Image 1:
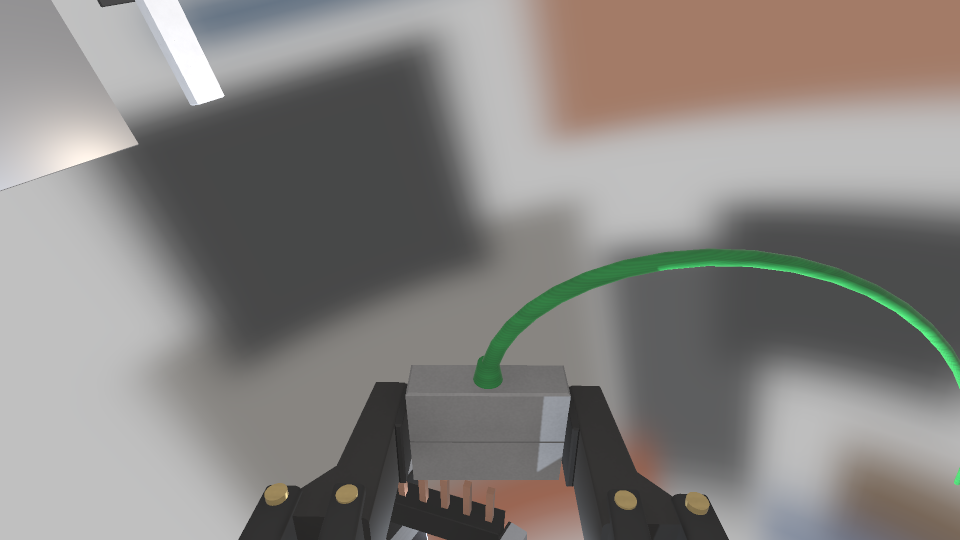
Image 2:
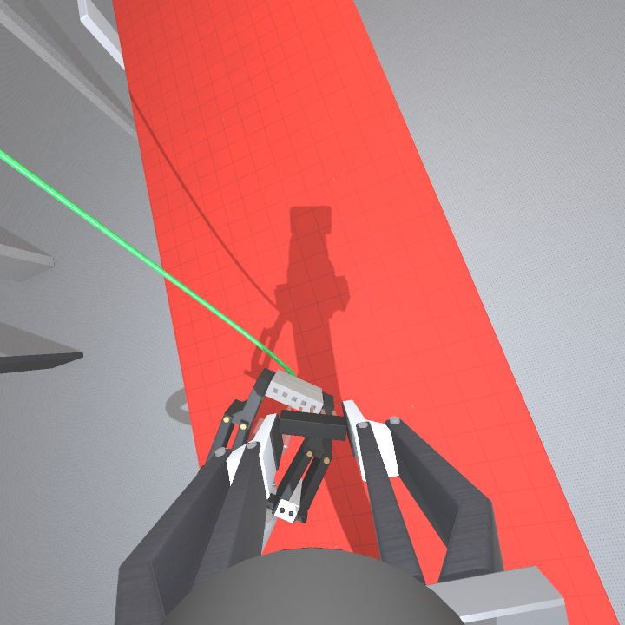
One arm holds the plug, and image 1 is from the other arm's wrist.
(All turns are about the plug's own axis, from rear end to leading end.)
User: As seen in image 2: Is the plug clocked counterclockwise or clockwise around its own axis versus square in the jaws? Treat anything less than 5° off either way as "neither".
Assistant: clockwise
